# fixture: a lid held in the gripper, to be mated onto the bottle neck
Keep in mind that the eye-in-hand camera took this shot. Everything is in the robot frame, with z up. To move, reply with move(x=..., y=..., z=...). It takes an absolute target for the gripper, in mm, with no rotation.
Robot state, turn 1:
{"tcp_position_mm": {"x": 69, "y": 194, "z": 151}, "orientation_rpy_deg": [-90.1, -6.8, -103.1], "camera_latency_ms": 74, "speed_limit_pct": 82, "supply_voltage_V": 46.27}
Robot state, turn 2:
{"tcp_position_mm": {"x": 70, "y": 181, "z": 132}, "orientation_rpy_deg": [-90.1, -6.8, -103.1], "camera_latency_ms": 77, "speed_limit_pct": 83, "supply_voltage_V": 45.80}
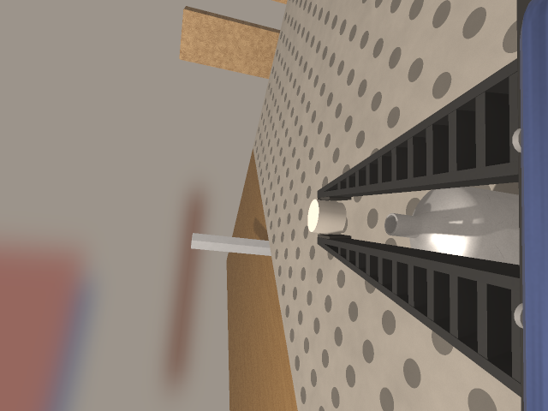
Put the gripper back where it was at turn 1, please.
move(x=69, y=194, z=151)
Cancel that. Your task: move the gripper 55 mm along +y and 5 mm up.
move(x=70, y=236, z=137)
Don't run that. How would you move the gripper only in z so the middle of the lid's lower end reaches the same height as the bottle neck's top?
move(x=70, y=181, z=105)
